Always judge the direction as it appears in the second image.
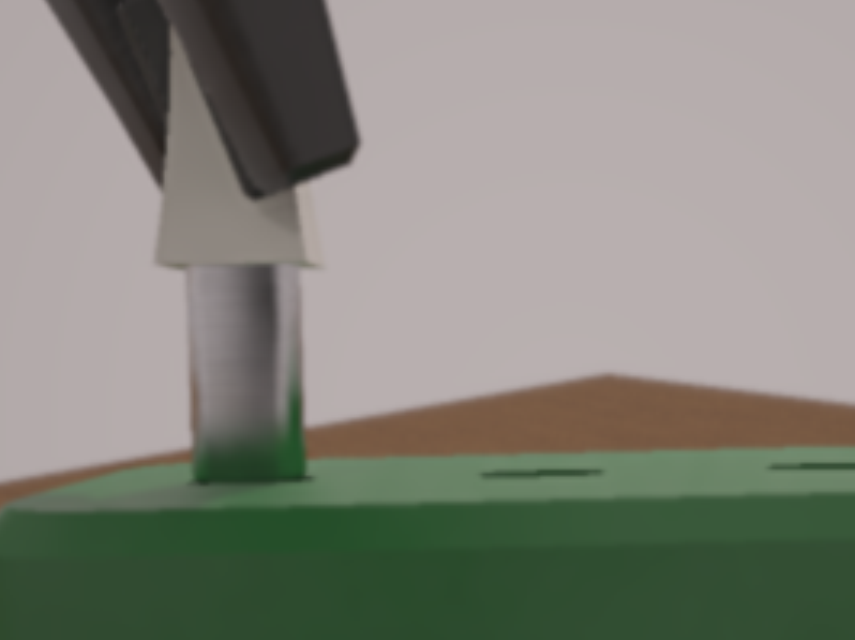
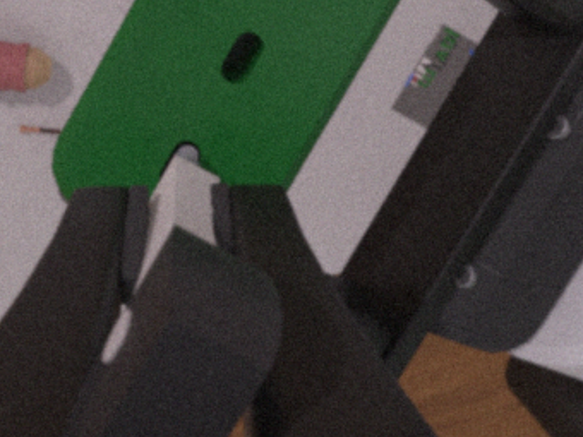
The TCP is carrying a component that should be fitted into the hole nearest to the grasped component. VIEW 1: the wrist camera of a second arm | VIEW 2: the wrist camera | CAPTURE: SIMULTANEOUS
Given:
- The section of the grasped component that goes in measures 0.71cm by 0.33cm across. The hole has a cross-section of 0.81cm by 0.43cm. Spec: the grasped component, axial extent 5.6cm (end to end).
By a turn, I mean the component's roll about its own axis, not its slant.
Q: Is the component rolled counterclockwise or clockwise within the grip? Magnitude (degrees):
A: 30° clockwise
